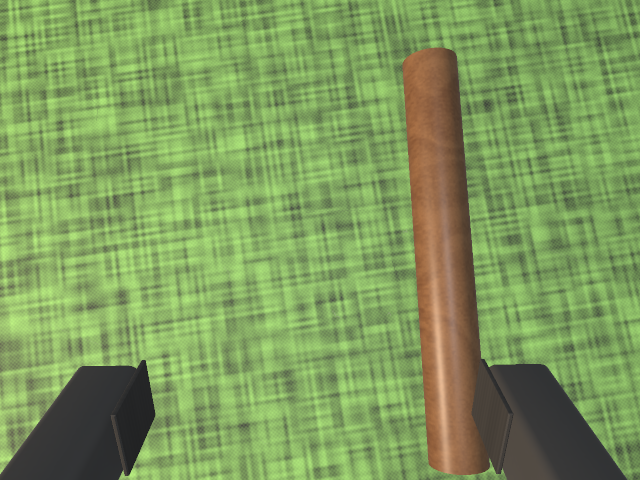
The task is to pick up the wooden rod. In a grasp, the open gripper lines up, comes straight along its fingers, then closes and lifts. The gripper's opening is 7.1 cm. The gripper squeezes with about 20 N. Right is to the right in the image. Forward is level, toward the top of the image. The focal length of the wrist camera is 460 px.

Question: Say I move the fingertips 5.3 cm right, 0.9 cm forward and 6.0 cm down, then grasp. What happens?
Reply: The fingers miss it, and close on air.

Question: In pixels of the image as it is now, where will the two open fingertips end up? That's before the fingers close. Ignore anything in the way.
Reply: (364, 327) and (565, 326)

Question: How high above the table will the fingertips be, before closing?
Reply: 3.2 cm

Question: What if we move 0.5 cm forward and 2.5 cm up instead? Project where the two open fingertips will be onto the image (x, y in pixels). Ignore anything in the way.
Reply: (98, 384) and (524, 382)

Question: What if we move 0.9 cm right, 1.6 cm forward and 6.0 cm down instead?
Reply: (238, 308) and (440, 308)

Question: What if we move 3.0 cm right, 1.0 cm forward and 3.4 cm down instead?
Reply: (296, 329) and (536, 328)

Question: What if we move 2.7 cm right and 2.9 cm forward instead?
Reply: (276, 254) and (588, 253)

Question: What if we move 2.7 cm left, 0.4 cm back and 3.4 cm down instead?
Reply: (99, 377) and (342, 376)

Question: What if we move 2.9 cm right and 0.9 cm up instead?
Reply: (281, 396) and (635, 395)

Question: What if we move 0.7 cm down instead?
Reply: (162, 382) and (464, 380)

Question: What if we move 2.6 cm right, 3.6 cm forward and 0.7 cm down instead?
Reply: (274, 229) and (565, 228)
